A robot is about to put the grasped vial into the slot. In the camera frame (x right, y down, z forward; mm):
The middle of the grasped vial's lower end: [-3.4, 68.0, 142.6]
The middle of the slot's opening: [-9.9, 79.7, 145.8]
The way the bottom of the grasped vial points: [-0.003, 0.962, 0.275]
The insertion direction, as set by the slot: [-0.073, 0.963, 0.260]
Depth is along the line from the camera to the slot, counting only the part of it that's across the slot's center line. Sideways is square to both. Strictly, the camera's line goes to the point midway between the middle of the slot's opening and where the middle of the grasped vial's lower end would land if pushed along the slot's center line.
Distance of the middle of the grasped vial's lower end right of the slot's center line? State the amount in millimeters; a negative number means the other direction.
5.7
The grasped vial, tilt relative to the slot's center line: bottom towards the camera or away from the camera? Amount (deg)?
1 degree away
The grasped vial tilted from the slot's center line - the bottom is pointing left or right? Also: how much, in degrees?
4 degrees right
